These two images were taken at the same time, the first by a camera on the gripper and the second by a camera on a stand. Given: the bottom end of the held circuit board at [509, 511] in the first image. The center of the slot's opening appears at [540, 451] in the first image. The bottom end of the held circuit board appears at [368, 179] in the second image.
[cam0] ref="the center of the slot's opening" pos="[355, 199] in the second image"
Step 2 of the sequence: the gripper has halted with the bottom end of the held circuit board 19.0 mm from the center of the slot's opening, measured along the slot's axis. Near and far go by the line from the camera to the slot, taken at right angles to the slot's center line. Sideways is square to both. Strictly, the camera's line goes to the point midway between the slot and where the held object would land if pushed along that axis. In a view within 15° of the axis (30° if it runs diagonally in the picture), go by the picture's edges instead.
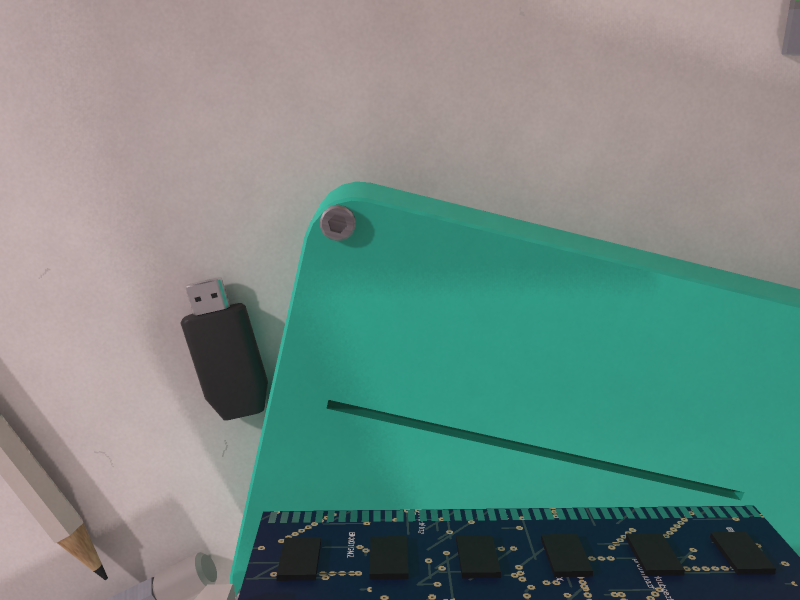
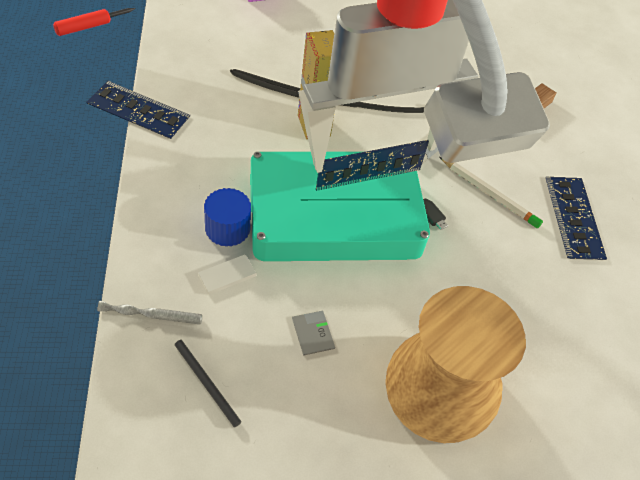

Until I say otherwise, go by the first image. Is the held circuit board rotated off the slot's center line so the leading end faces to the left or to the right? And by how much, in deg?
0°

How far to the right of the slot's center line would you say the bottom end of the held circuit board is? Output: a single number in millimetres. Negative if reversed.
-9.2

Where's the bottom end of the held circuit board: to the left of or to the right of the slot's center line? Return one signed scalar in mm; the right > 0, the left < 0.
-9.2

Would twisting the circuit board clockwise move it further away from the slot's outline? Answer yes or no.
No

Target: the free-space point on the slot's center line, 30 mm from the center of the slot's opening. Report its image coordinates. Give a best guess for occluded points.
[576, 535]

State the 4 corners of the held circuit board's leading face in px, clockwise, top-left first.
[275, 510], [741, 505], [740, 513], [275, 518]

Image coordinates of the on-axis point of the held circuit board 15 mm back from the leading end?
[524, 562]

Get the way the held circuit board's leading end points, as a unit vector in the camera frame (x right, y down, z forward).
[-0.02, -0.27, 0.96]

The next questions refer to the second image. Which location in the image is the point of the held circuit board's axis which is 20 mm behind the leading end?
[372, 162]

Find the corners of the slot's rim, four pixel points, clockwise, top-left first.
[302, 198], [407, 198], [407, 200], [303, 200]

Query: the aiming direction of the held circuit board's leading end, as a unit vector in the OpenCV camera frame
[-0.08, 0.58, 0.81]

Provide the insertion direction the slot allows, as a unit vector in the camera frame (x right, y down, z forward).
[-0.08, 0.58, 0.81]

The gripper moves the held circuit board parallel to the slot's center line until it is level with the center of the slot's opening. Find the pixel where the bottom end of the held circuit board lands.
[365, 195]

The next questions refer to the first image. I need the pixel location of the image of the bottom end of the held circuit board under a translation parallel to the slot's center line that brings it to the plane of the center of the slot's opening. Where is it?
[494, 461]
